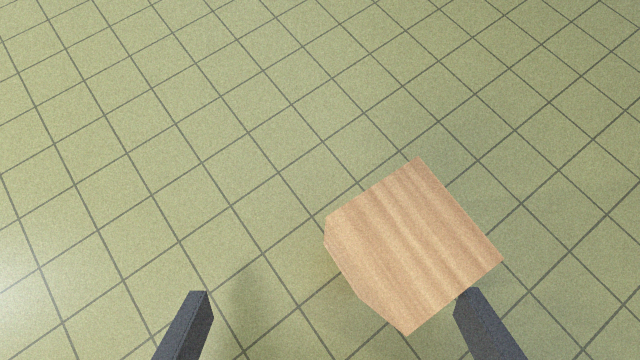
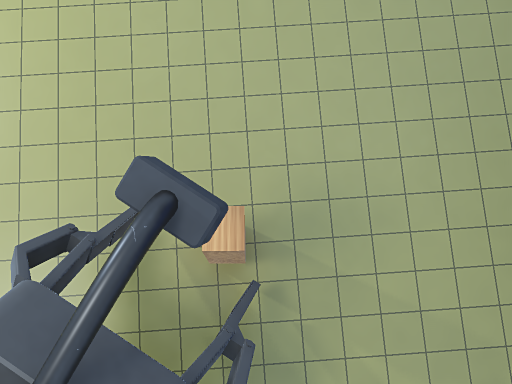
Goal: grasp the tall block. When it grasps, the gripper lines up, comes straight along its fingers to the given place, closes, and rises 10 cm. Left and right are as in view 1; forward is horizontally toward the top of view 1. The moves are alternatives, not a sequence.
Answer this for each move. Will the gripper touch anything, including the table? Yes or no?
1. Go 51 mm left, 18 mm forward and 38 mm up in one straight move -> Yes
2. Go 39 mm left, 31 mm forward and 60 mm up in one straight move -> Yes
